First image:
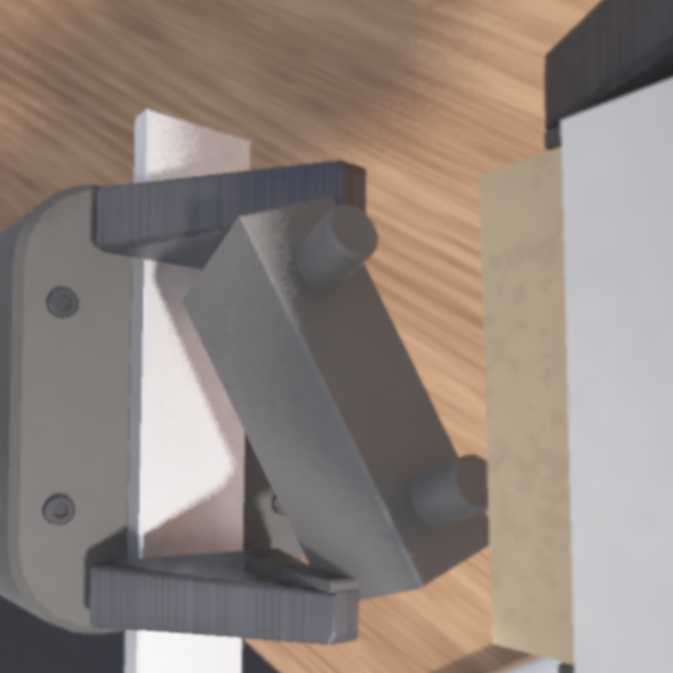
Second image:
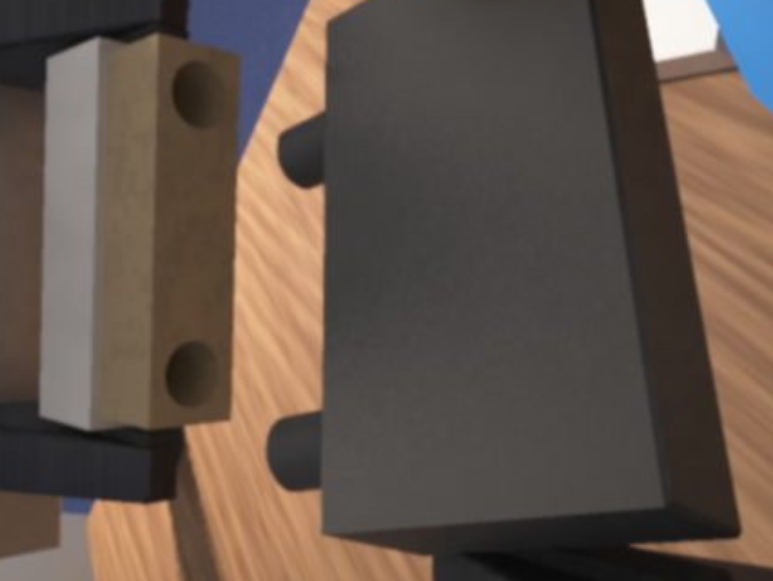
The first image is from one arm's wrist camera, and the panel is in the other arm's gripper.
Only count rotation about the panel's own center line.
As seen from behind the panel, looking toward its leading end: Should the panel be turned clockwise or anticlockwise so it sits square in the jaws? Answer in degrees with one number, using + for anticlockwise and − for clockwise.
23

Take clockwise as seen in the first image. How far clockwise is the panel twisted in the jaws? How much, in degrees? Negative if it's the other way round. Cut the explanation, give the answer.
-23
